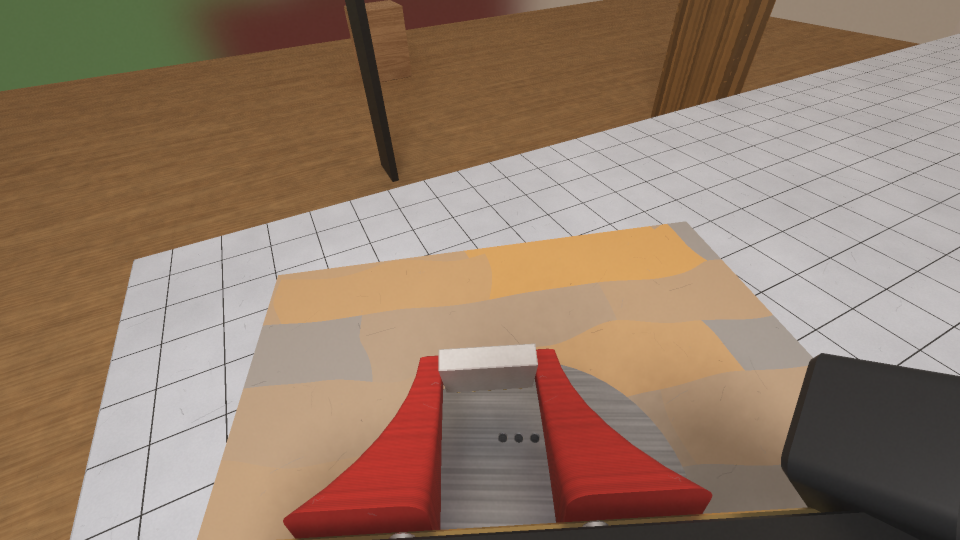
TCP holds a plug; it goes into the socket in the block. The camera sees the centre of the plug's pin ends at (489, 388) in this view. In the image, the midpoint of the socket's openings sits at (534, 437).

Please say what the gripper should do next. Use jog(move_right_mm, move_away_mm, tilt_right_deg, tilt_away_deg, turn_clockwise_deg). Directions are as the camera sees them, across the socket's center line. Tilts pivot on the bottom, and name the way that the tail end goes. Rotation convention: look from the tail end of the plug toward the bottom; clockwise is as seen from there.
jog(15.1, -12.3, -1, 16, 4)
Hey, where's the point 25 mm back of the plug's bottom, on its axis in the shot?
(487, 362)
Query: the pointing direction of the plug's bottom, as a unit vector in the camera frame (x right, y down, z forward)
[0.04, 0.53, 0.85]
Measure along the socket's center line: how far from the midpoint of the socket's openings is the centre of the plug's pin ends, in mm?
8 mm
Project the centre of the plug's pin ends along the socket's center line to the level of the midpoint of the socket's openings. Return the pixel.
(489, 400)
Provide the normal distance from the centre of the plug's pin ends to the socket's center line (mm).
19 mm
